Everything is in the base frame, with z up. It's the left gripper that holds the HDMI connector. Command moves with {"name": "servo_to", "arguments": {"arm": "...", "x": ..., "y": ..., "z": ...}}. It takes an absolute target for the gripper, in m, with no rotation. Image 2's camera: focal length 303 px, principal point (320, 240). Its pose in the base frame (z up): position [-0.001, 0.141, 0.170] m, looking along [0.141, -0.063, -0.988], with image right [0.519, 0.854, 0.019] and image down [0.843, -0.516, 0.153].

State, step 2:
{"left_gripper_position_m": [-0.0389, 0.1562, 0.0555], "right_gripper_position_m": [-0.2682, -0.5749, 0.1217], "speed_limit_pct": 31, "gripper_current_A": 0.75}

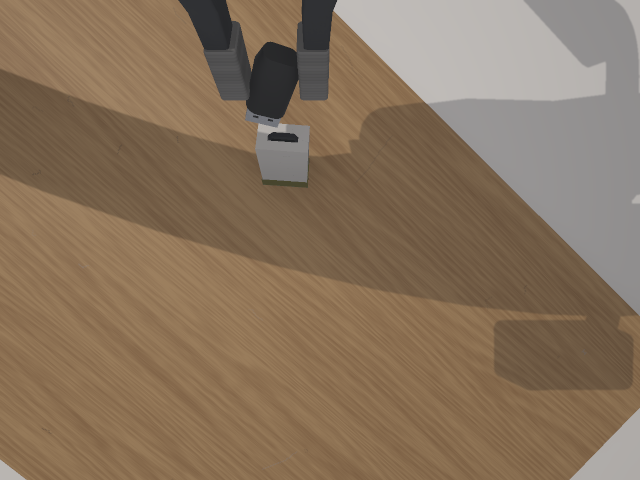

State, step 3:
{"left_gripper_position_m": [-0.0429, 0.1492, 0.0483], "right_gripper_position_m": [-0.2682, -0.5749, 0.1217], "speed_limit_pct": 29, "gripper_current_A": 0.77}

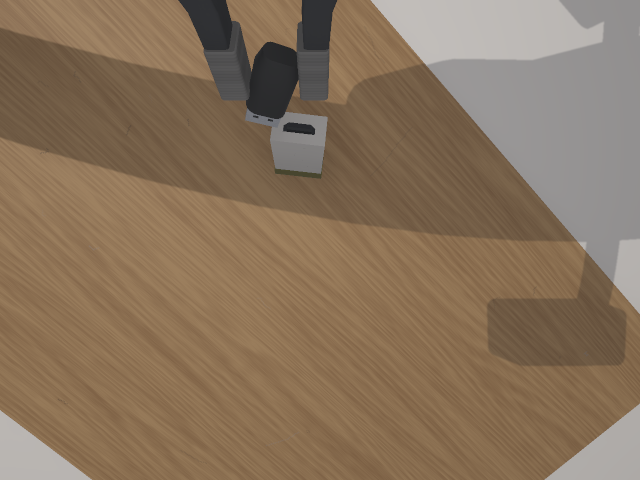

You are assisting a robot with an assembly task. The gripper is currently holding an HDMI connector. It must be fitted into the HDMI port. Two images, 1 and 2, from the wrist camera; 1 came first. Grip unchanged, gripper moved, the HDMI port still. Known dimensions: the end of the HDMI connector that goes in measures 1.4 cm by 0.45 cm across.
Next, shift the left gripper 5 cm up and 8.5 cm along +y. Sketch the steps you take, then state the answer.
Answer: Now at [-0.0429, 0.1492, 0.0483]
Move by [0.0000, 0.0850, 0.0500]
x: -0.0429 + 0.0000 = -0.0429
y: 0.1492 + 0.0850 = 0.2342
z: 0.0483 + 0.0500 = 0.0983
So: {"name": "servo_to", "arguments": {"arm": "left", "x": -0.0429, "y": 0.2342, "z": 0.0983}}
